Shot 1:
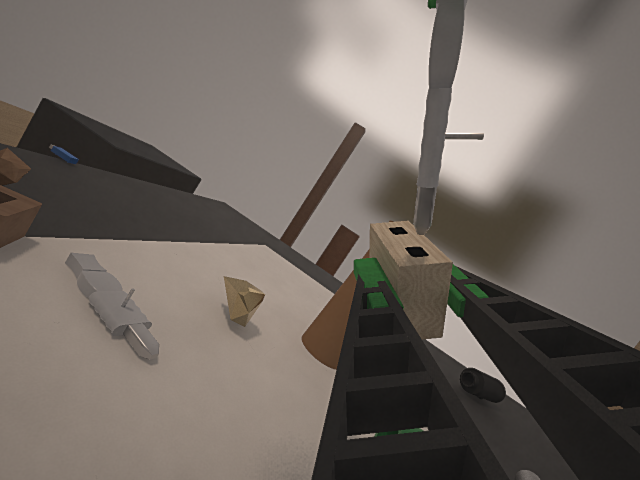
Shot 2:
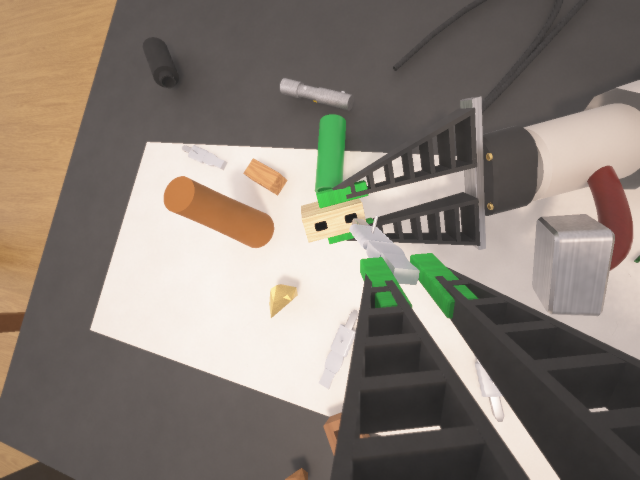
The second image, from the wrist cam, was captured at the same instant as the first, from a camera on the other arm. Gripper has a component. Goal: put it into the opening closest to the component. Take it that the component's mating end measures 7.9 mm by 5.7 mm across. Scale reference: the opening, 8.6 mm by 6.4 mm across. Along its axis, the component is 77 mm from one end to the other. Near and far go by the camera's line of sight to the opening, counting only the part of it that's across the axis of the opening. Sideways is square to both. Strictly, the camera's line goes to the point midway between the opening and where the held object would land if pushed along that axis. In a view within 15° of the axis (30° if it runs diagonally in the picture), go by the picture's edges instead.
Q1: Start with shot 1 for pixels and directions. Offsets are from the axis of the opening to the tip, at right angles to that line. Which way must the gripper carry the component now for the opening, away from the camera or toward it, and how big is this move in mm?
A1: Away from the camera, 2 mm.

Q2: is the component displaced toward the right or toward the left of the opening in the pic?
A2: toward the right

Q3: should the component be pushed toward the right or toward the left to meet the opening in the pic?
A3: toward the left

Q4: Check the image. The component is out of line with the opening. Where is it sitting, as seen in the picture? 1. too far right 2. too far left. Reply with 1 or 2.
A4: 1

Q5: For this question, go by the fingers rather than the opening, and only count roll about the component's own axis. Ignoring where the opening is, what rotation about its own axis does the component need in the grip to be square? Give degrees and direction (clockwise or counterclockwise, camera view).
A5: 14° counterclockwise

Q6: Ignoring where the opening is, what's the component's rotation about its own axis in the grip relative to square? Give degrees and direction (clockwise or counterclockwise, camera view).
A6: 14° clockwise

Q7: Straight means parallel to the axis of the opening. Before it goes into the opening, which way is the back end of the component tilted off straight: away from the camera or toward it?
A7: The back end is tilted 4° toward the camera.

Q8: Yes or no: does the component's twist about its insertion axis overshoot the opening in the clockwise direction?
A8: Yes

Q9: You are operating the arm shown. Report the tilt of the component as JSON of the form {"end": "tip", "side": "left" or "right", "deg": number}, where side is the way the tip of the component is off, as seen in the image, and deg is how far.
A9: {"end": "tip", "side": "left", "deg": 2}

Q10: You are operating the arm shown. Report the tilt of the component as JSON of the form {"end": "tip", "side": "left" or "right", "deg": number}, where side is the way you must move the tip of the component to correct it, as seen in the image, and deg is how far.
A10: {"end": "tip", "side": "right", "deg": 2}

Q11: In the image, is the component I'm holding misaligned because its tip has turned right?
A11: No
